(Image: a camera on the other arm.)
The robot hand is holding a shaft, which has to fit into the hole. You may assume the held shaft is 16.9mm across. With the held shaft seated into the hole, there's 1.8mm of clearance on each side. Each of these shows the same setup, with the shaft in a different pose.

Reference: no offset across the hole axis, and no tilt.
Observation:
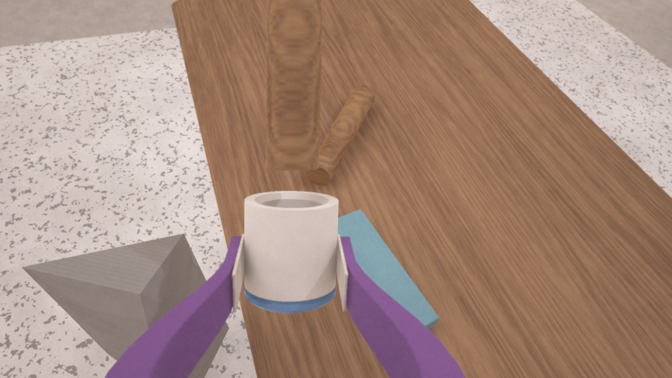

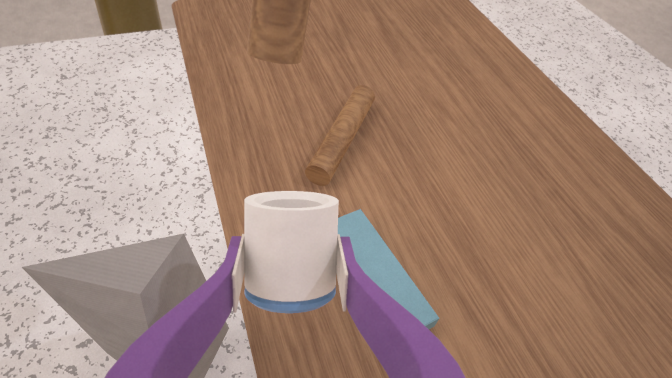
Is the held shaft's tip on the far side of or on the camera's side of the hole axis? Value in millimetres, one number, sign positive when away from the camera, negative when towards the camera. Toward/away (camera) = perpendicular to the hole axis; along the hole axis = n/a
1

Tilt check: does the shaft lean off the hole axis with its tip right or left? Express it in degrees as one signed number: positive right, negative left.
-7

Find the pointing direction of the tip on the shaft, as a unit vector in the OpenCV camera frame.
[-0.19, 0.87, 0.45]

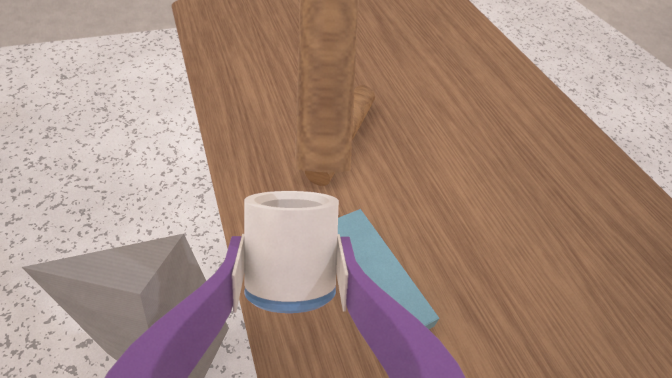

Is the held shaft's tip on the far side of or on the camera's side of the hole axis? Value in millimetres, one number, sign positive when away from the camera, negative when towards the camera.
-8

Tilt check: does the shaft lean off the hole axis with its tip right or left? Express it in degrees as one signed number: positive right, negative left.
-1

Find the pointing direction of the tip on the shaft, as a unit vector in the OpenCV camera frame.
[-0.04, 0.99, 0.15]

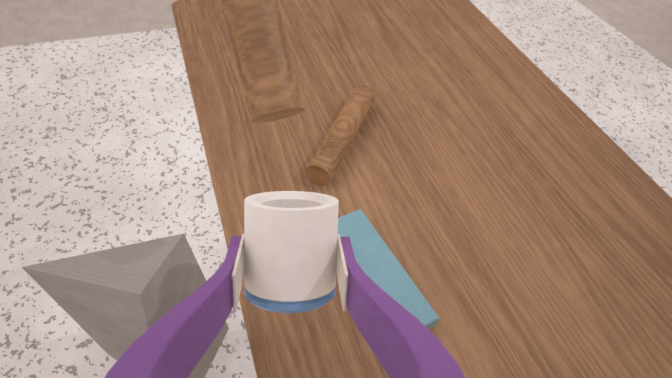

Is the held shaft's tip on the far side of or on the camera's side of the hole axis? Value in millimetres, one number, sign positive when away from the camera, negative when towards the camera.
-6

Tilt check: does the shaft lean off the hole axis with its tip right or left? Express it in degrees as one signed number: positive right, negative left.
15

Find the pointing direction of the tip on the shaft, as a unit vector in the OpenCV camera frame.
[0.25, 0.97, 0.02]

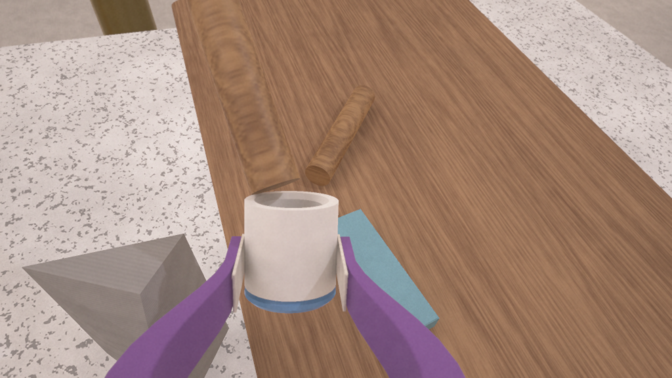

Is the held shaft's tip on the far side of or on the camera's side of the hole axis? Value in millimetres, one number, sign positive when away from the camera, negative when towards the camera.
4

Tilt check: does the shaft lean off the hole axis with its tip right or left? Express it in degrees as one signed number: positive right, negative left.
19

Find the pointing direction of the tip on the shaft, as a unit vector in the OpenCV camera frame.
[0.33, 0.94, -0.05]

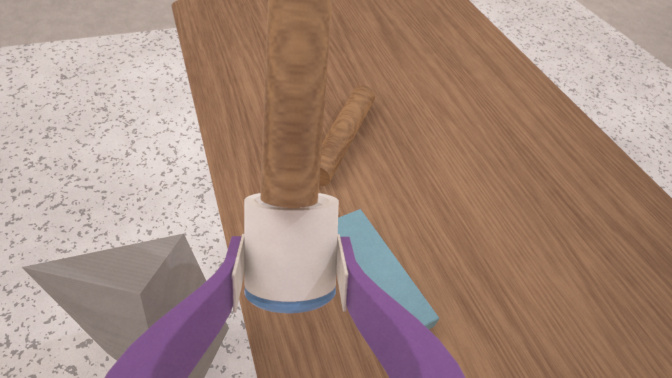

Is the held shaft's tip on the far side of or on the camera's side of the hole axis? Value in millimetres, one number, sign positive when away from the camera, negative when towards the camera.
-13

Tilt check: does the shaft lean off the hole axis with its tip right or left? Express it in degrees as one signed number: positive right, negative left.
-2

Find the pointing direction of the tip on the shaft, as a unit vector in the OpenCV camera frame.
[-0.08, 0.96, 0.25]
